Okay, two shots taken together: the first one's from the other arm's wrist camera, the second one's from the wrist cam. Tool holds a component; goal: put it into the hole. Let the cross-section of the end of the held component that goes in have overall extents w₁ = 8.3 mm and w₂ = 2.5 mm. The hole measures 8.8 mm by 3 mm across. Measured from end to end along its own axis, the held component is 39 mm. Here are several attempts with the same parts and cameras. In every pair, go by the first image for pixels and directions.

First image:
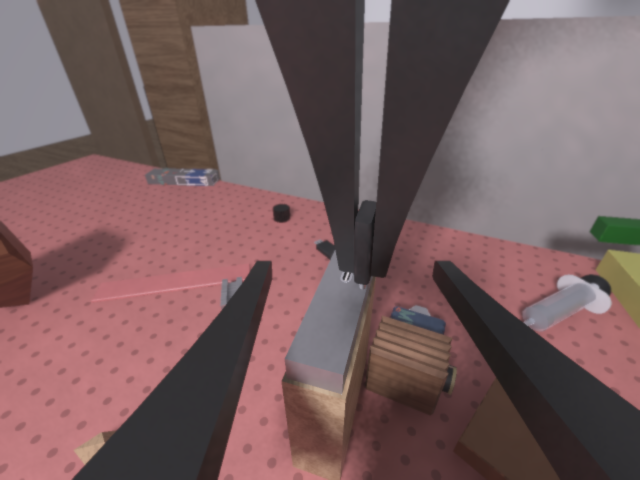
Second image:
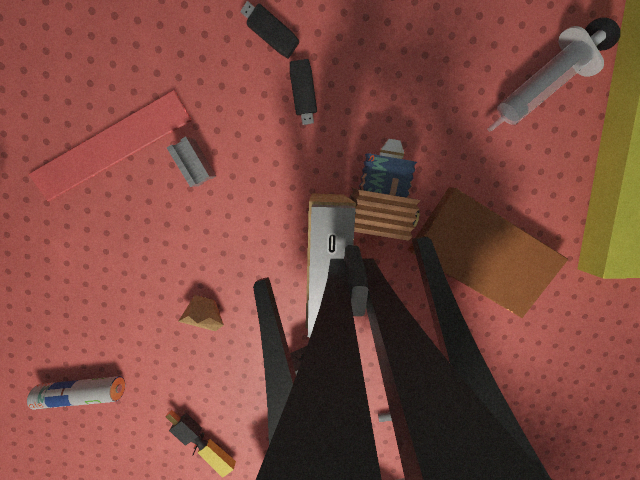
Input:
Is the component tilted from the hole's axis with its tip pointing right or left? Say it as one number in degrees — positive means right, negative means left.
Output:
2
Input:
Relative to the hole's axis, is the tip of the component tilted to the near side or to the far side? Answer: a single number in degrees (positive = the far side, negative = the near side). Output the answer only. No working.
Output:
11
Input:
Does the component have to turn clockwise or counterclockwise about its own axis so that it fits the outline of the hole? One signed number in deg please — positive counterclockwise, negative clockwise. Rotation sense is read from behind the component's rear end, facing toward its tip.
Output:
1
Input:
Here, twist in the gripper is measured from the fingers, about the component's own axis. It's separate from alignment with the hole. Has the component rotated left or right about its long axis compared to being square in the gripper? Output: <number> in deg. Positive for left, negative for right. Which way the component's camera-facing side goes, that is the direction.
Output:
3
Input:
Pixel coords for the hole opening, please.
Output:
(347, 274)
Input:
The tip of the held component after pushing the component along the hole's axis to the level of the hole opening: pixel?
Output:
(363, 283)

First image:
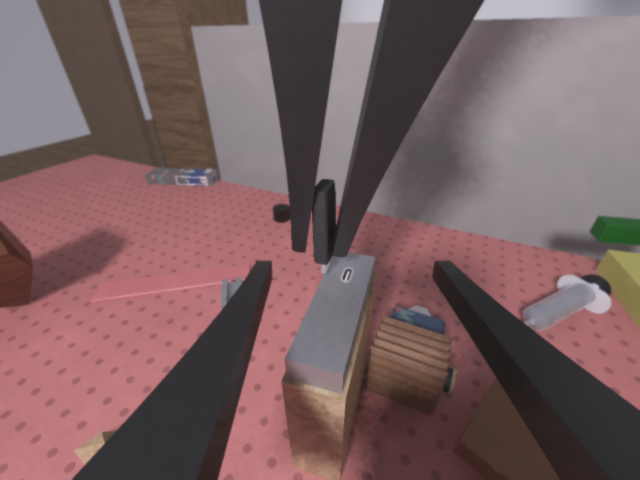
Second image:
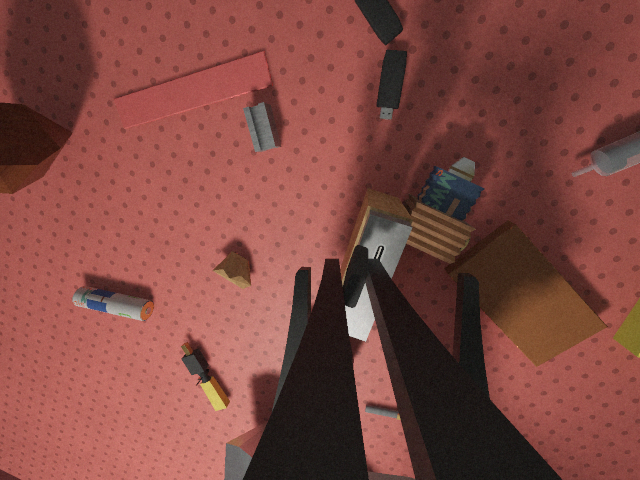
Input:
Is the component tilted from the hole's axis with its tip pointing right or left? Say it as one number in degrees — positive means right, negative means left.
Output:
1
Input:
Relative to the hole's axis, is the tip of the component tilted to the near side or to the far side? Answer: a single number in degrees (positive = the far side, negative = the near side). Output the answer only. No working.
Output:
-1
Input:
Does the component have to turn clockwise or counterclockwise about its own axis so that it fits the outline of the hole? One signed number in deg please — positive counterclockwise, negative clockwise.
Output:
1
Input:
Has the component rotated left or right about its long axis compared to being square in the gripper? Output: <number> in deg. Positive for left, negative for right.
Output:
17
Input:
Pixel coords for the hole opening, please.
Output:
(347, 274)
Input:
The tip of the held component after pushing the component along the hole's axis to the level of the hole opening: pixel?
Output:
(325, 274)
